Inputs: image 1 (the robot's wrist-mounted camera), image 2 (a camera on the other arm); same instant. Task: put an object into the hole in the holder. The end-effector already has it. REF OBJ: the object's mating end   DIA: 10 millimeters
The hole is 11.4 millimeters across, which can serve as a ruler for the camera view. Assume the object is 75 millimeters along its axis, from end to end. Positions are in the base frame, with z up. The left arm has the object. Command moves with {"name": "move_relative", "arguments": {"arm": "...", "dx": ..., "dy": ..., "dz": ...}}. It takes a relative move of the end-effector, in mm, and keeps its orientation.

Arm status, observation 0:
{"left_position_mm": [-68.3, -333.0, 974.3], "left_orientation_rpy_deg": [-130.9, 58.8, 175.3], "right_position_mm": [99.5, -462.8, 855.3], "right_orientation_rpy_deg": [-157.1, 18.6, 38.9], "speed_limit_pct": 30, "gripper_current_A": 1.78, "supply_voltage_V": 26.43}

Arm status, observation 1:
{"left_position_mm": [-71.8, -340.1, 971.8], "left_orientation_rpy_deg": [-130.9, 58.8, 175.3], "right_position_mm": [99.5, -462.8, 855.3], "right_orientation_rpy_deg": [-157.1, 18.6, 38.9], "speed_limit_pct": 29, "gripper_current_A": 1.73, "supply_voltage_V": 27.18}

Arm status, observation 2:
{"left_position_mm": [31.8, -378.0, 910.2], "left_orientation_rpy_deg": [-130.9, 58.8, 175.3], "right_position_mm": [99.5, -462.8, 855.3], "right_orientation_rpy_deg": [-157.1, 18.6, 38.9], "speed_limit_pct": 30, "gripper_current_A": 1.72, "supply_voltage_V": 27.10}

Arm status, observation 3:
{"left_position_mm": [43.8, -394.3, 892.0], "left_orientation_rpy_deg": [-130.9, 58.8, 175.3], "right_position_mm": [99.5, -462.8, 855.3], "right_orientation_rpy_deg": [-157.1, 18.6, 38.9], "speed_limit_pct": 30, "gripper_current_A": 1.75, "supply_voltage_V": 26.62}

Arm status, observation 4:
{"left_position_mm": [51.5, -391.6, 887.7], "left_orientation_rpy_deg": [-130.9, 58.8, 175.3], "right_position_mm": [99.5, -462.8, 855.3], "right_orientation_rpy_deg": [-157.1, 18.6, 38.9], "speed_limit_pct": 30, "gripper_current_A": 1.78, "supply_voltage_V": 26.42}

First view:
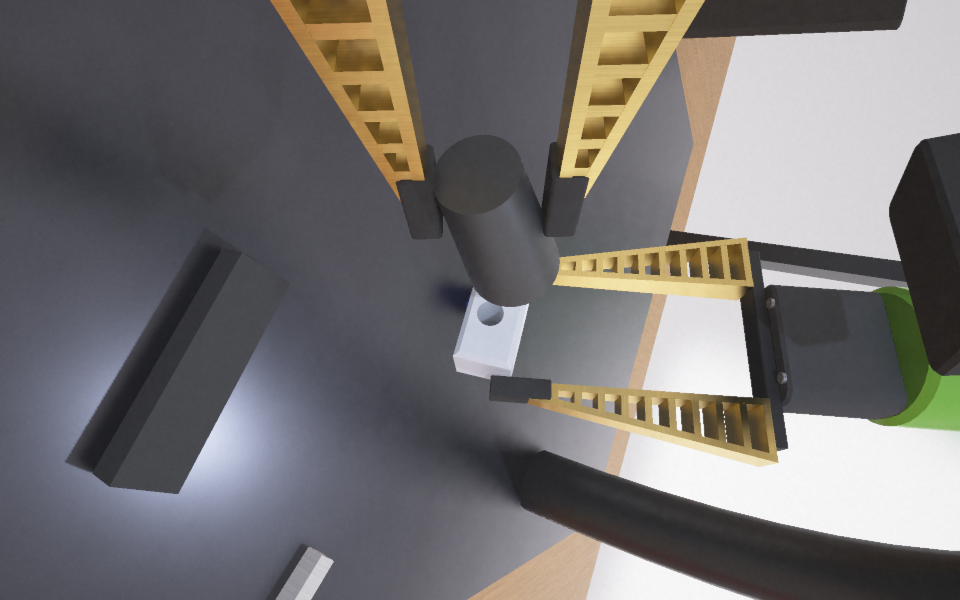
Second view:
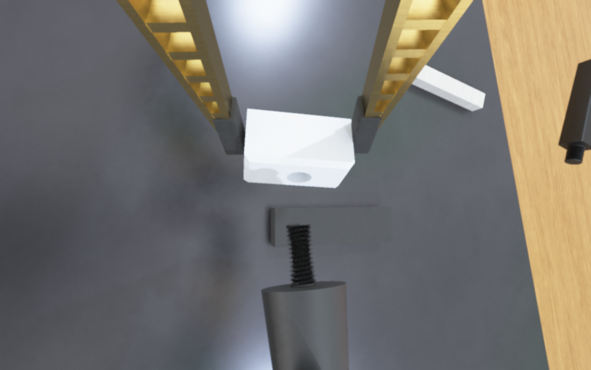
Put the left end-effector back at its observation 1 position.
{"name": "move_relative", "arguments": {"arm": "left", "dx": -123.3, "dy": 51.5, "dz": 84.1}}
